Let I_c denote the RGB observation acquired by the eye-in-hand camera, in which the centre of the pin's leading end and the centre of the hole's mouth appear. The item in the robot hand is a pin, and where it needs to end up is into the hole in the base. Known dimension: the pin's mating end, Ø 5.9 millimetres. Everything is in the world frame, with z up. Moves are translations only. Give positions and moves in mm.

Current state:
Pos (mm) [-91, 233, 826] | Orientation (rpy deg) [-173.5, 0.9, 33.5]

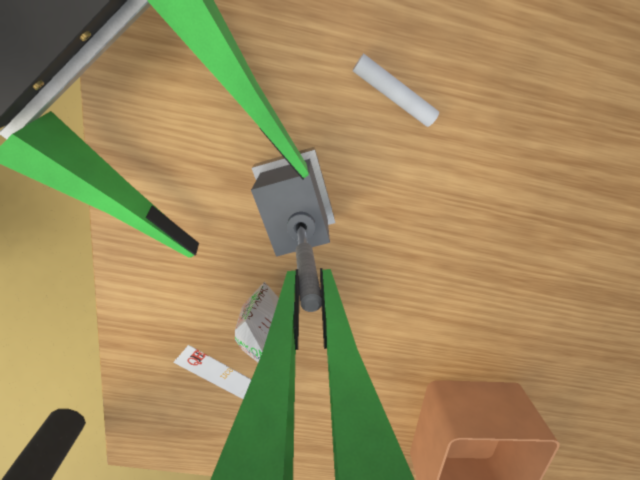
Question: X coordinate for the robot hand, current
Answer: -91 mm
